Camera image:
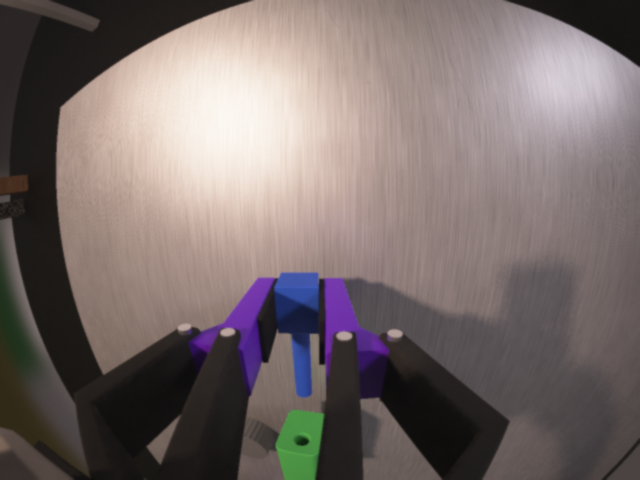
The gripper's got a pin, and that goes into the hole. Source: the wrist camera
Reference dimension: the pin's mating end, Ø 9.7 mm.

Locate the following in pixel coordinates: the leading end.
(304, 392)
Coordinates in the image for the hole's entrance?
(302, 439)
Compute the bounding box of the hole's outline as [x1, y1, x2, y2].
[294, 433, 309, 445]
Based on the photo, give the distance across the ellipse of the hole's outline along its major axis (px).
15 px
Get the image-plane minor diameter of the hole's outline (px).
11 px
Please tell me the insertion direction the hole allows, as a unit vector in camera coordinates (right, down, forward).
[0.02, 0.98, 0.20]
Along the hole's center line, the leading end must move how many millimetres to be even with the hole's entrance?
38.2 mm
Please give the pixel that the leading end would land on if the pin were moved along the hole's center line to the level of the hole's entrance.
(307, 427)
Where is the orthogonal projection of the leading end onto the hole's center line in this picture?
(298, 404)
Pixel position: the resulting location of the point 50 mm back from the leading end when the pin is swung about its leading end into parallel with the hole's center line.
(299, 323)
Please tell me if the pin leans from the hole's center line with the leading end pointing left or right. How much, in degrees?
left, 0.1 deg
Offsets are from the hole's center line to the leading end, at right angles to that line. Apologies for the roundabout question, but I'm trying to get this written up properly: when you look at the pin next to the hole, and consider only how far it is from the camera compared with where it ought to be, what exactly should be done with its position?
Move it closer to the camera
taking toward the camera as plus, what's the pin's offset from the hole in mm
-9.9 mm
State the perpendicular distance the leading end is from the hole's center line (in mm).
10.7 mm
